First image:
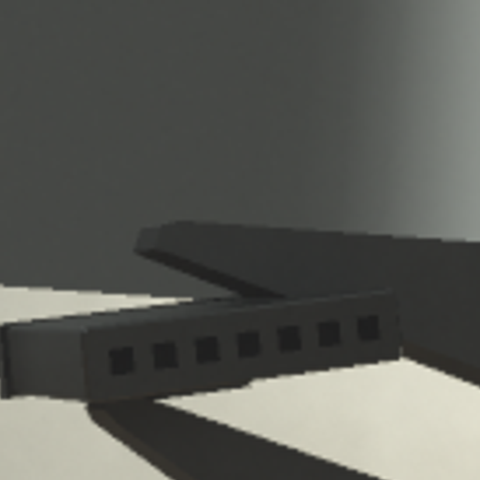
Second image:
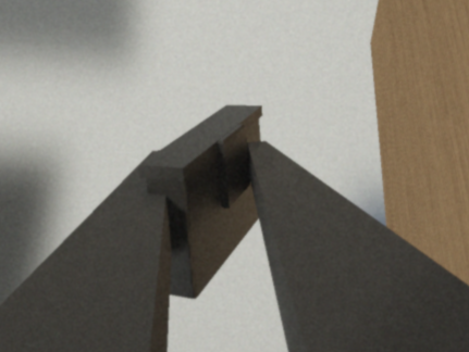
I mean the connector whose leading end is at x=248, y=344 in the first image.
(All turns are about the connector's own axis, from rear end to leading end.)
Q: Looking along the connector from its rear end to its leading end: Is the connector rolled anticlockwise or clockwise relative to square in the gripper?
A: Clockwise
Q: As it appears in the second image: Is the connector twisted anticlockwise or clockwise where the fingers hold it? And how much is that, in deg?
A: 25.3 deg clockwise
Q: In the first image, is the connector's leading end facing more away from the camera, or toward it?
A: Toward
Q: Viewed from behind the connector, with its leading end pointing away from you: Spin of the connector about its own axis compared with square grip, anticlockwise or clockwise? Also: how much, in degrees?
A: 25.3 deg clockwise
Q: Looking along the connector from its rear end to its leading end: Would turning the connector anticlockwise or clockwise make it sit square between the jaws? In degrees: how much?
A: 25.3 deg anticlockwise
